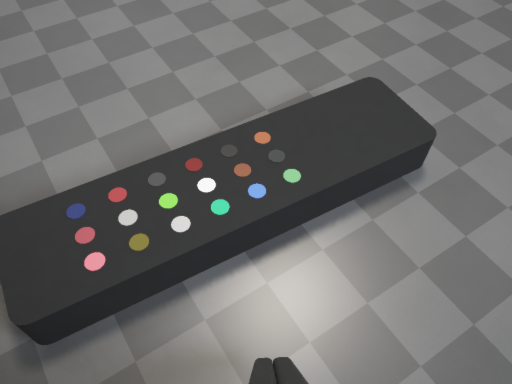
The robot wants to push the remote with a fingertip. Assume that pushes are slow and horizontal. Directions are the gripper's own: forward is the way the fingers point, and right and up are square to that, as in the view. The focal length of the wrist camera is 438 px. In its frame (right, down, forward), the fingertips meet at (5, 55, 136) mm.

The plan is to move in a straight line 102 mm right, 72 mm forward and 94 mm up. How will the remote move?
It slides along with almost no turn.
